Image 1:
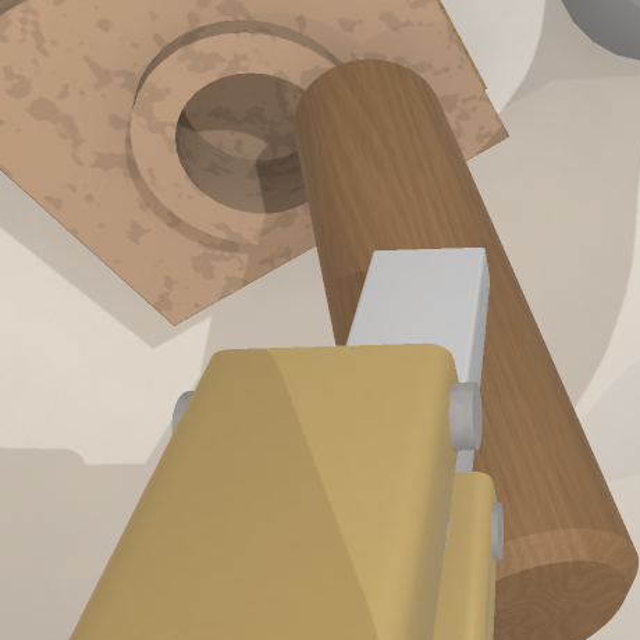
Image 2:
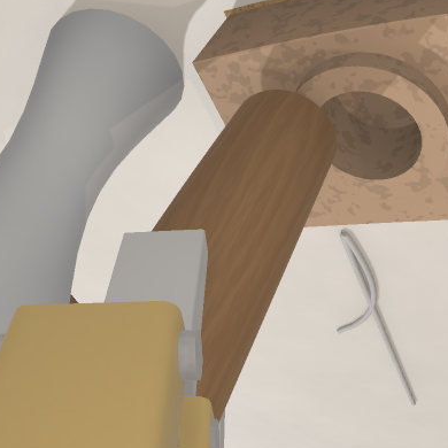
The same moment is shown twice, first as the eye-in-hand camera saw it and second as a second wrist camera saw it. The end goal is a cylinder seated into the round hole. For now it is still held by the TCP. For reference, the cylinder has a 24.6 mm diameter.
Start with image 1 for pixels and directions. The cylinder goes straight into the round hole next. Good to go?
No. Tilt the cylinder's rear end 6° to the near side, pivoting on its tip. Move the cylinder 18 mm left and 3 mm to the far side. Then guide it straight in.
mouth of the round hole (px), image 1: [259, 147]
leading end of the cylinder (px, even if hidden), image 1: [369, 122]
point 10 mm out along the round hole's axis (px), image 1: [262, 174]
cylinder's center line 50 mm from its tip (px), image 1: [431, 320]
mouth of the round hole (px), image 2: [366, 137]
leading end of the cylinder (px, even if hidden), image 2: [286, 132]
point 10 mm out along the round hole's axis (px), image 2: [357, 165]
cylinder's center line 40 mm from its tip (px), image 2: [223, 245]
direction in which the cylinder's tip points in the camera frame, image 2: [0.30, -0.70, 0.65]
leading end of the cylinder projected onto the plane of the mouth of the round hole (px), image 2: [288, 129]
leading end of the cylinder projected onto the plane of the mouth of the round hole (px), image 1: [368, 119]
